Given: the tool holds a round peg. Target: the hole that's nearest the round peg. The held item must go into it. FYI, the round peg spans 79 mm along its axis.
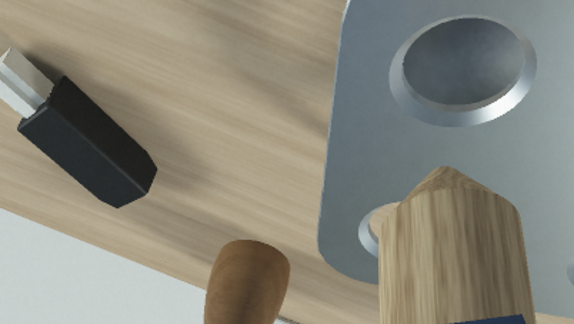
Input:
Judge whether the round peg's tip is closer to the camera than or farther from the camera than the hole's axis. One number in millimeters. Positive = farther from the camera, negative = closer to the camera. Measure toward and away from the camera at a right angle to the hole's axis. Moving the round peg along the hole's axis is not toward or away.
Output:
-1
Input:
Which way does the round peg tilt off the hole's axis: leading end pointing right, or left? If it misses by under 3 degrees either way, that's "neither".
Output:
Left
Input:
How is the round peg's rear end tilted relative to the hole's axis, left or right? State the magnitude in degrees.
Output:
9 degrees right
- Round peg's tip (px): (442, 175)
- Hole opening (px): (459, 75)
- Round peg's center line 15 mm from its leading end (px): (448, 257)
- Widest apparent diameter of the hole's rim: 125 px
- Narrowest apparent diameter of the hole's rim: 92 px
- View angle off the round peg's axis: 47 degrees
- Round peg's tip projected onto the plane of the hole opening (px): (459, 70)
